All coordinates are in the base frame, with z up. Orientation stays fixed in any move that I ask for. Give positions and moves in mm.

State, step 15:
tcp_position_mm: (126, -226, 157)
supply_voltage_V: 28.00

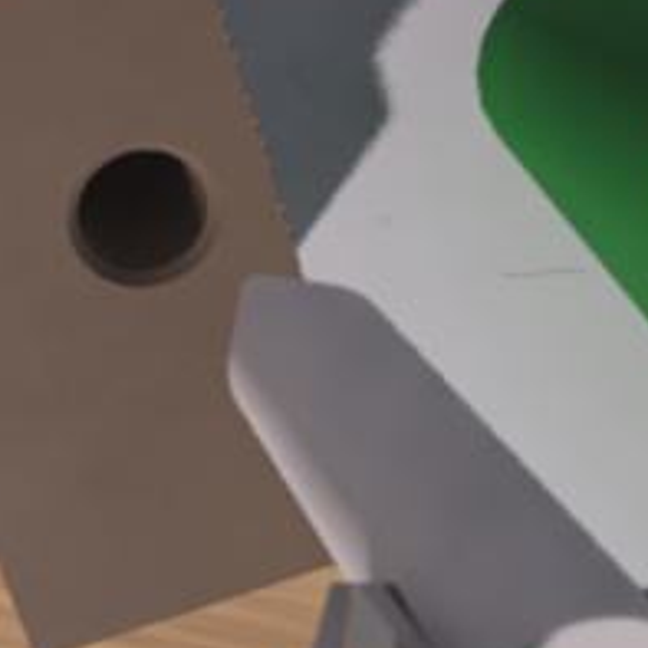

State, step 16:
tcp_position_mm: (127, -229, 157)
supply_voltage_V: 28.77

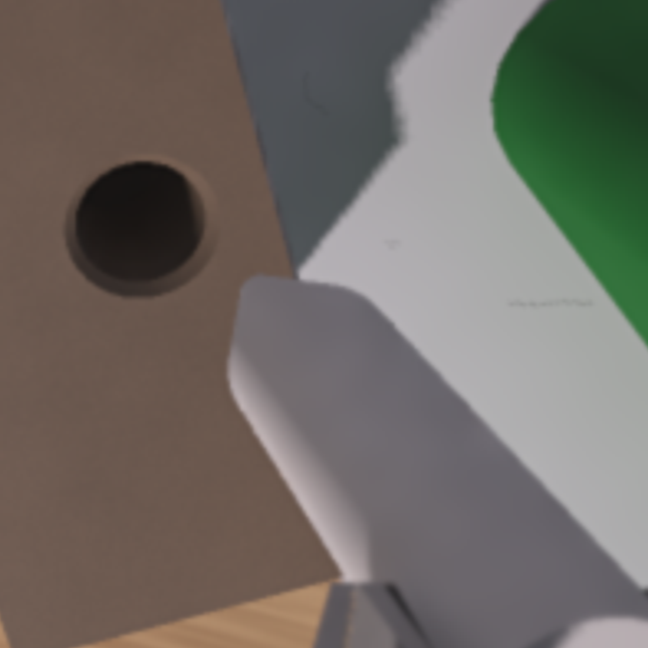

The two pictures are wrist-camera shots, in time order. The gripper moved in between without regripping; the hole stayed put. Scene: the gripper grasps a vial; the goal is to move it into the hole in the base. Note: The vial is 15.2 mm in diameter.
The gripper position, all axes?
(127, -229, 157)
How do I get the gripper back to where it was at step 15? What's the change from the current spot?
(-1, 3, 0)
